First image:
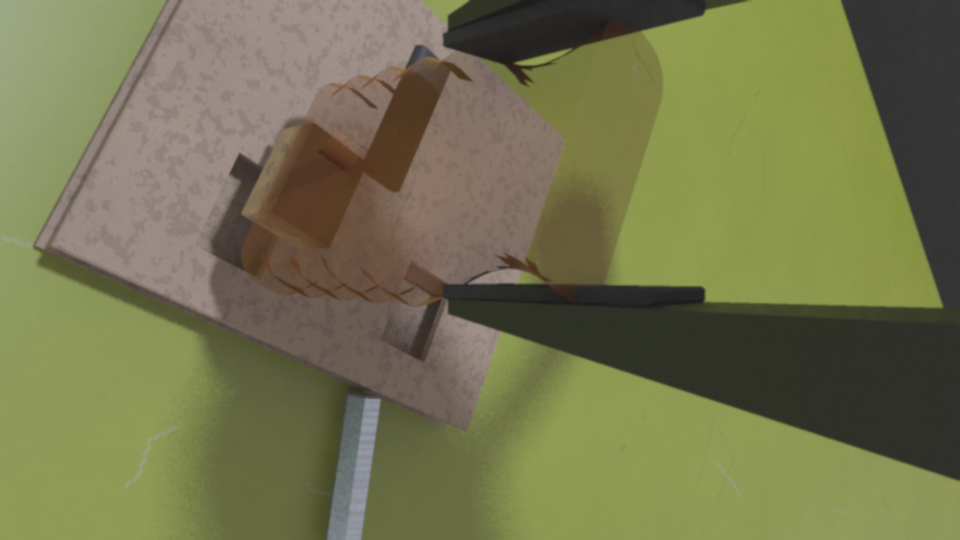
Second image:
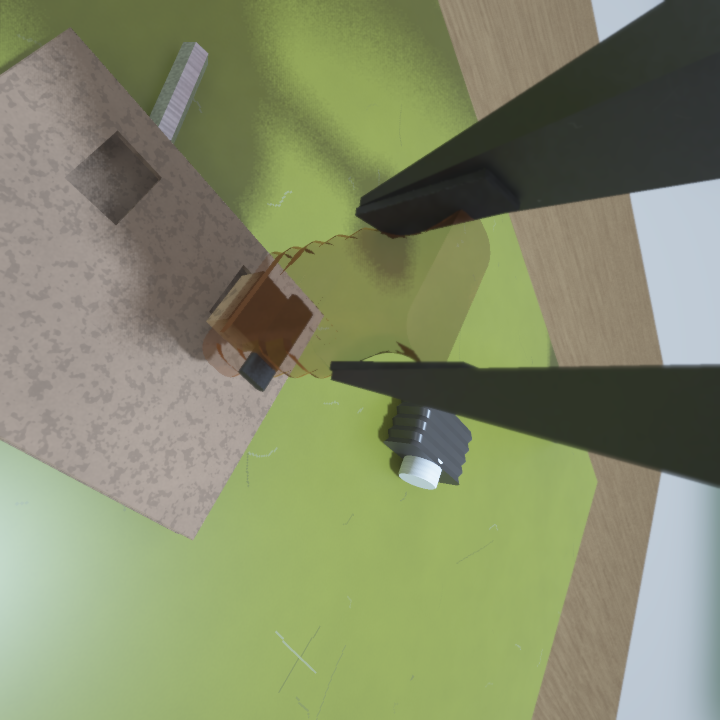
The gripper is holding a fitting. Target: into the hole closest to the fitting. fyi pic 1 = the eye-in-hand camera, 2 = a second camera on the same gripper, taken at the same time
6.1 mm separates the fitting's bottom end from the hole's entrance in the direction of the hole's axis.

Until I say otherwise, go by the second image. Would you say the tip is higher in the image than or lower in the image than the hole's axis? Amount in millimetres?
2.9 mm lower
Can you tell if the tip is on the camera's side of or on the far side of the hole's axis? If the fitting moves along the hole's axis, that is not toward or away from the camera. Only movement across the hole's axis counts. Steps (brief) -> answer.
The second image: tip at [238, 314], hole at [243, 303]
The first image: tip at [288, 189], hole at [249, 216]
Let g be the gap along the axis, d the offset away from the second image's camera, and s the offset downward in the second image
s ≈ 2.9 mm
In the second image it looks -2.1 mm out along the axis: 0.57 g + 0.82 d - 0.01 s = -2.1
In the first image it looks 7.6 mm out along the axis: 0.47 g - 0.83 d - 0.3 s = 7.6
Solving: g = 6.1 mm, d = -6.8 mm
=> camera's side
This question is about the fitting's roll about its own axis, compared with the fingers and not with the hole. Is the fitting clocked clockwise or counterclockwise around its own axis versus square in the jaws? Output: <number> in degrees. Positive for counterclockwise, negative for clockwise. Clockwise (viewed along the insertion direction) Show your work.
Across its tip, its midline runs from [223, 299] to [252, 328]
Square in the fingers, that would run from [219, 307] to [255, 320]
So it's rolled about 27° clockwise
=> -27
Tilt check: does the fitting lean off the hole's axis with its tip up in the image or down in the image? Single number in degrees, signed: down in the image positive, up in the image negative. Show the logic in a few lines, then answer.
Tip at [238, 314]
50 mm back along its center line: [357, 297]
If it were straight, that would be at [357, 295]
The difference has a component of 1.6 px down in the image
At about 4.23 px/mm, that's 1.6 / 4.23 = 0.4 mm
Its tail end leans asin(0.4 / 50) = 0° that way
=> 0
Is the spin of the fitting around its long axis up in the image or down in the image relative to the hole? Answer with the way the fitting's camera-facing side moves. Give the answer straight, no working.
up
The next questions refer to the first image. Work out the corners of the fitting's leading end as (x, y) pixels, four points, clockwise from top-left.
[280, 132], [330, 168], [295, 245], [241, 212]
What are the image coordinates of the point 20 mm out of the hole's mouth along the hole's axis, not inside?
[303, 214]
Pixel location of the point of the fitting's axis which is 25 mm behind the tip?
[363, 181]
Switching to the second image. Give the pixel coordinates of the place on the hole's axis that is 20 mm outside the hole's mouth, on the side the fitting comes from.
[282, 297]
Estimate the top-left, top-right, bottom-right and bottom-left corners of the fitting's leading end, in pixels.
[240, 278], [266, 307], [236, 350], [206, 321]
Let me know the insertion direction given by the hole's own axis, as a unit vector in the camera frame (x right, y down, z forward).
[-0.75, 0.02, 0.66]
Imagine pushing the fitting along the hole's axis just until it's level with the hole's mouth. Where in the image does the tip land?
[227, 315]
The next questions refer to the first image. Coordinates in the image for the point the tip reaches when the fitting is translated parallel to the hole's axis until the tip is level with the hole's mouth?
[272, 190]
